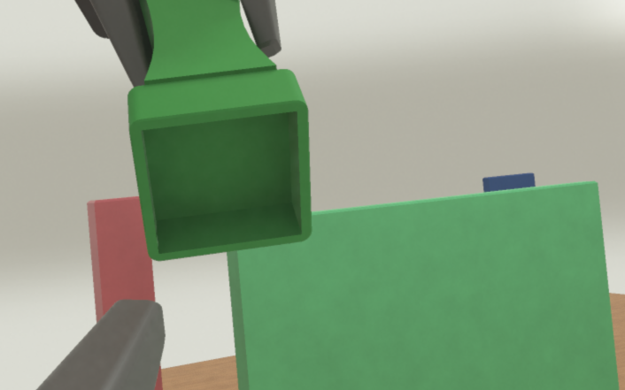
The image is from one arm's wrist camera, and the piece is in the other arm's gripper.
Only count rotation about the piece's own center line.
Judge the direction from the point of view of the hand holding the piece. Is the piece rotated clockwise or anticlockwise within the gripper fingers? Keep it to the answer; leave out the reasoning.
Anticlockwise
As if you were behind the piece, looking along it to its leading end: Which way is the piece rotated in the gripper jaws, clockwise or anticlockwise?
Anticlockwise
